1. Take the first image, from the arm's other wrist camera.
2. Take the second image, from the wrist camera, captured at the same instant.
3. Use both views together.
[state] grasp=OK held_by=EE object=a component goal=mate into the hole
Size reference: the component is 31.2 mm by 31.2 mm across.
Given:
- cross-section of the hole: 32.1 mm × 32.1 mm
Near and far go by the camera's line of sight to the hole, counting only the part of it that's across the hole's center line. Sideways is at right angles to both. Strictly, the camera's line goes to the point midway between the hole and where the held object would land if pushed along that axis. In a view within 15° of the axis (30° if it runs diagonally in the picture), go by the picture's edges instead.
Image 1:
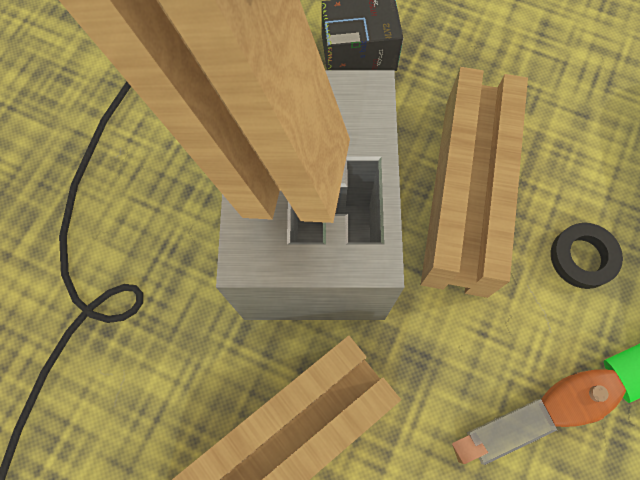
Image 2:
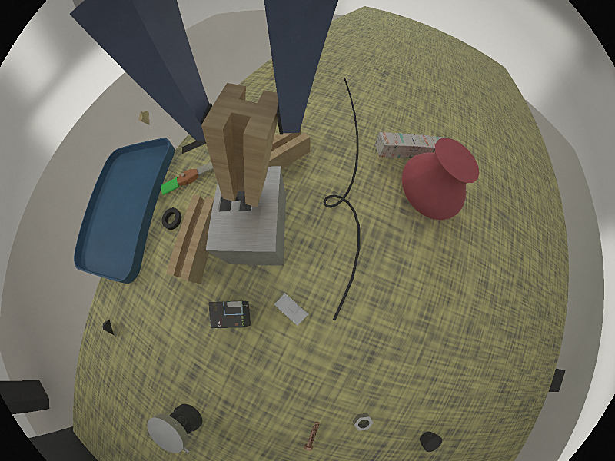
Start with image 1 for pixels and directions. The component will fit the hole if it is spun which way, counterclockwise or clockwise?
counterclockwise
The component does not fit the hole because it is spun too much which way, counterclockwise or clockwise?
clockwise
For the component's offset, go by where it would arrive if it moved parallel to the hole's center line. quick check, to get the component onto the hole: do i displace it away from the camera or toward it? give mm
toward the camera, 1 mm
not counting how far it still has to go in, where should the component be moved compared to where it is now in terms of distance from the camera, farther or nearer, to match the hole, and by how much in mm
nearer, 1 mm
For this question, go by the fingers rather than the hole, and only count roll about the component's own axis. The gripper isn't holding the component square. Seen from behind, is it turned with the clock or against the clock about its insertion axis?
It's turned with the clock.
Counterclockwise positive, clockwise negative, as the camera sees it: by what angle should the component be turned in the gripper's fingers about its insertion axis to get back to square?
11°
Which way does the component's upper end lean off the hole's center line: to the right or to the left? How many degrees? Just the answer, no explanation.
left, 14 degrees
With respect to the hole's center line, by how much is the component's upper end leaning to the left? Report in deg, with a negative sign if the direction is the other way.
14
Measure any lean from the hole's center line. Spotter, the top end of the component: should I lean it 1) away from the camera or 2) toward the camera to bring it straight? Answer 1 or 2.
2
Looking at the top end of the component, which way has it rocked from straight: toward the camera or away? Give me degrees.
Away from the camera, 8°
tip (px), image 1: (296, 178)
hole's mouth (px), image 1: (335, 199)
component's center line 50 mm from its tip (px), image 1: (236, 72)
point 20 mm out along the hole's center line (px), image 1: (336, 175)
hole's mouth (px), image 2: (236, 195)
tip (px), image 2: (245, 186)
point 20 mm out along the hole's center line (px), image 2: (230, 184)
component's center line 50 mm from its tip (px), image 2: (244, 157)
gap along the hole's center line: 16 mm
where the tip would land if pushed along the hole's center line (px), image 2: (249, 195)
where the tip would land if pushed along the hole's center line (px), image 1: (299, 197)
